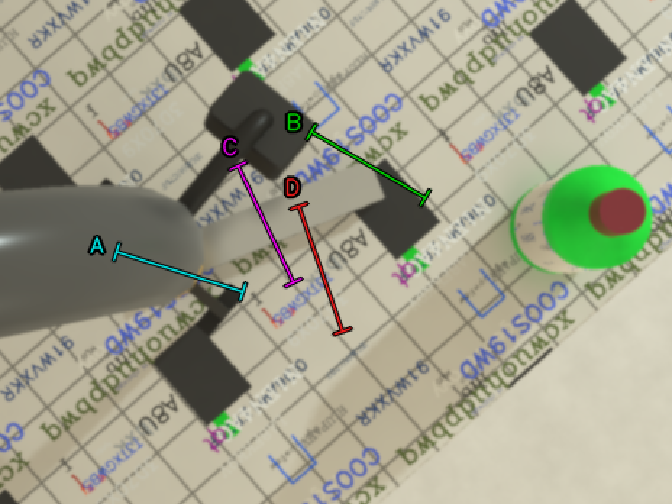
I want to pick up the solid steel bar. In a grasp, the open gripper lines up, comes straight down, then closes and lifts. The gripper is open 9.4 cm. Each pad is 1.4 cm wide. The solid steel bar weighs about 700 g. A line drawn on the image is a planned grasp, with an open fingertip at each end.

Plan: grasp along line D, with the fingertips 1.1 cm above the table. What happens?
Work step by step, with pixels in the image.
Open fingertips: (298, 206) and (342, 331)
Way in: a finger hits the solid steel bar at (291, 207).
Answer: A finger hits the solid steel bar on the way in.
